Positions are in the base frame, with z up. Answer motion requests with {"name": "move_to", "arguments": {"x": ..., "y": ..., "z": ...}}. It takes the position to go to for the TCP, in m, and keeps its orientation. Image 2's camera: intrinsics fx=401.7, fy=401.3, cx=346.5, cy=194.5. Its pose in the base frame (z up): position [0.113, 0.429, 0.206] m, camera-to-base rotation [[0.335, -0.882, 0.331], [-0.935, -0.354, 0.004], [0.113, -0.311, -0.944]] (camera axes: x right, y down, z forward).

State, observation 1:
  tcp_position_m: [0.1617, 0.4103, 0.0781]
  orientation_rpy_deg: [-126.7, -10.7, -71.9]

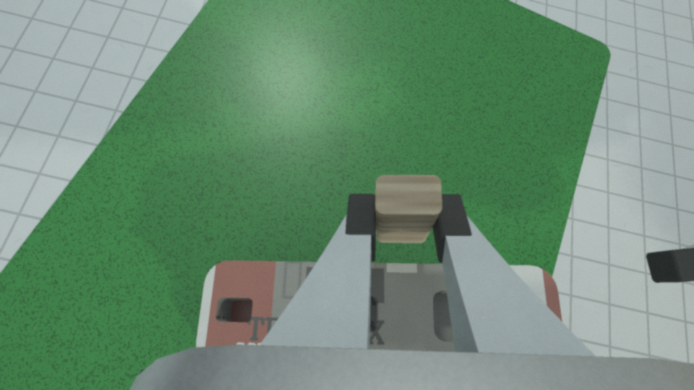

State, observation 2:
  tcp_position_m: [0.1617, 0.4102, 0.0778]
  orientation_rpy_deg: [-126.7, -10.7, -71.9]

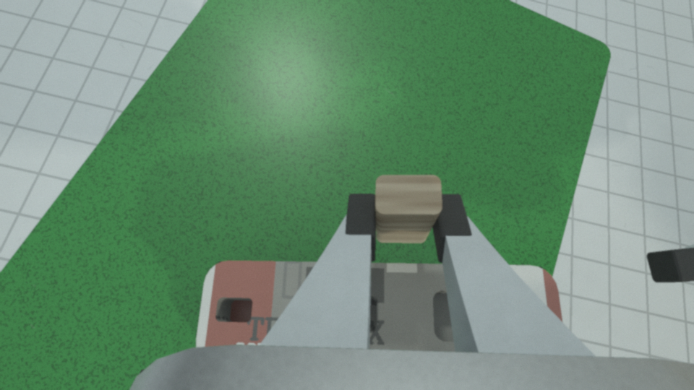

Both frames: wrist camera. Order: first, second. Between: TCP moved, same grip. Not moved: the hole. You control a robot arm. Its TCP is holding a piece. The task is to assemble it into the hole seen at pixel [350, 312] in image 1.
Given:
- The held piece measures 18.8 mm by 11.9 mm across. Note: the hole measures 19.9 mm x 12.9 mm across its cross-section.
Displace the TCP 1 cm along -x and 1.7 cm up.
{"name": "move_to", "arguments": {"x": 0.1517, "y": 0.4102, "z": 0.0948}}
